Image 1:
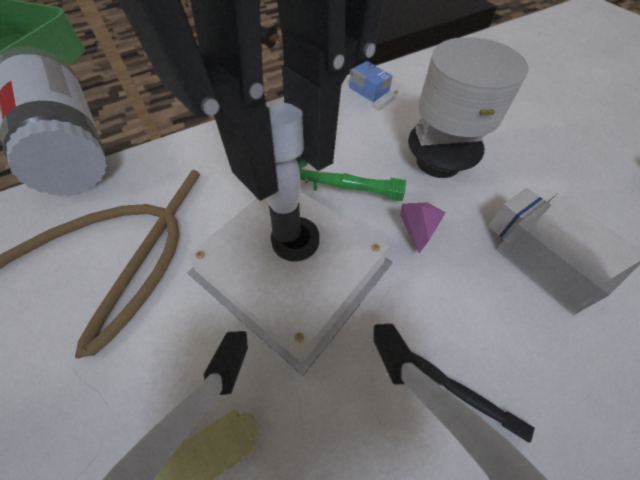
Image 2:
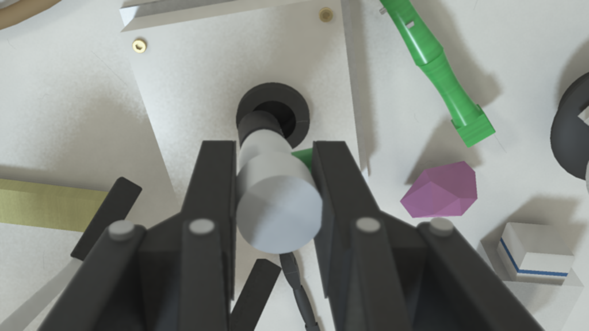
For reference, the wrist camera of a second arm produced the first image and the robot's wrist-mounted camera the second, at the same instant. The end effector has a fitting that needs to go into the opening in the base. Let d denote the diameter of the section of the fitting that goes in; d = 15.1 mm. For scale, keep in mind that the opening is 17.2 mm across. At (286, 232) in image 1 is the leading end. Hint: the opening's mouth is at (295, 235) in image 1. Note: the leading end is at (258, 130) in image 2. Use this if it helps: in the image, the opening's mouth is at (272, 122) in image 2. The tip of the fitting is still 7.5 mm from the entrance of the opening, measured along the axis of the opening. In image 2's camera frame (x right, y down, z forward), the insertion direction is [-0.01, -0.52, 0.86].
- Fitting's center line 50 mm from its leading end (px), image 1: (278, 148)
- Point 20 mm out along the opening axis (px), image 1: (292, 214)
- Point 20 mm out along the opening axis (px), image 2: (271, 148)
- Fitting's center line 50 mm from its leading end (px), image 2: (273, 188)
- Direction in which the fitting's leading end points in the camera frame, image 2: [-0.15, -0.38, 0.91]
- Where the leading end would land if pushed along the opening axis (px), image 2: (259, 121)
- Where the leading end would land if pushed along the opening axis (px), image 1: (287, 240)
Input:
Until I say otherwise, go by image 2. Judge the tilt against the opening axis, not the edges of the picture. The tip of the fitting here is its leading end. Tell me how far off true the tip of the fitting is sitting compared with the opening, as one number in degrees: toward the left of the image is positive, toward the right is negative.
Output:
7°
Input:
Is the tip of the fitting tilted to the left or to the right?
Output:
The tip is tilted to the left.
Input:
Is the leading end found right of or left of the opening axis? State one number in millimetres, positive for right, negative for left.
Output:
-5
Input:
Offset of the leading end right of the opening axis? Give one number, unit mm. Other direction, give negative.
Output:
-5
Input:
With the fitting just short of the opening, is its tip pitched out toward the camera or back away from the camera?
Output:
Back away from the camera
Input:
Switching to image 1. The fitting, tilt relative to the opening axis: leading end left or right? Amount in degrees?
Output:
Left, 2 degrees
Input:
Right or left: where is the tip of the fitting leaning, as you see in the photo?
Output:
left
